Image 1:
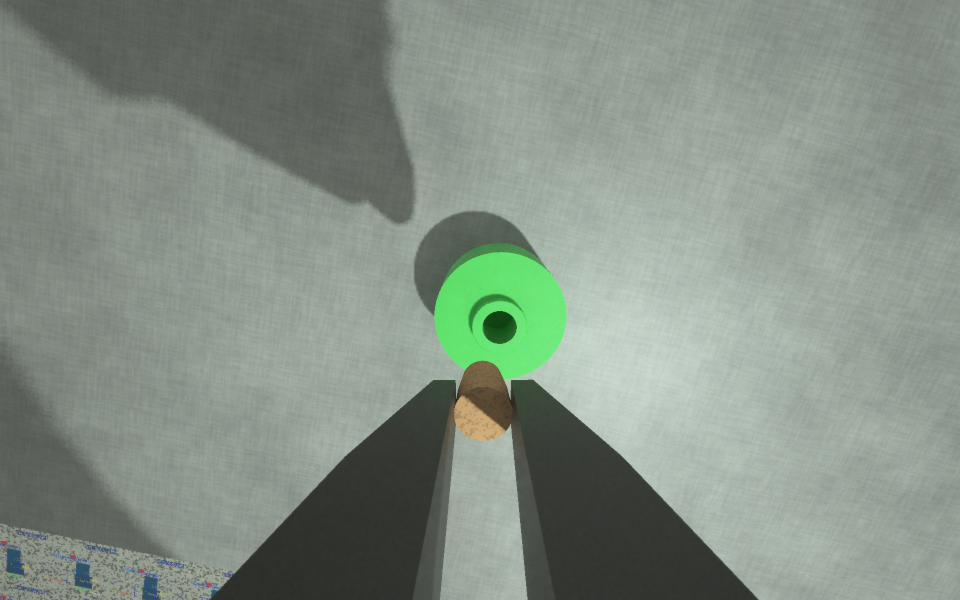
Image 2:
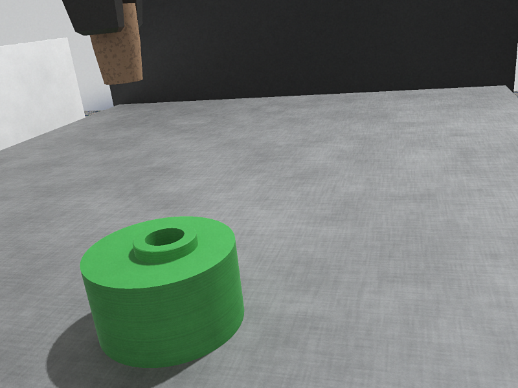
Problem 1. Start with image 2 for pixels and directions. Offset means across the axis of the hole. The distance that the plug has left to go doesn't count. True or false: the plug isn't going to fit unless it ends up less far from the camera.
False
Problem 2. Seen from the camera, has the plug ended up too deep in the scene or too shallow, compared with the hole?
Too shallow
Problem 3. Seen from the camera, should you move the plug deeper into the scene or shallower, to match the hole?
Deeper
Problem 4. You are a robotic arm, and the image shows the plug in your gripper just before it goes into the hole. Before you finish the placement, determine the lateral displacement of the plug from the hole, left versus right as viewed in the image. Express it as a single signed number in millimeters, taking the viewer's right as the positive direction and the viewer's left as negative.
-4.9 mm
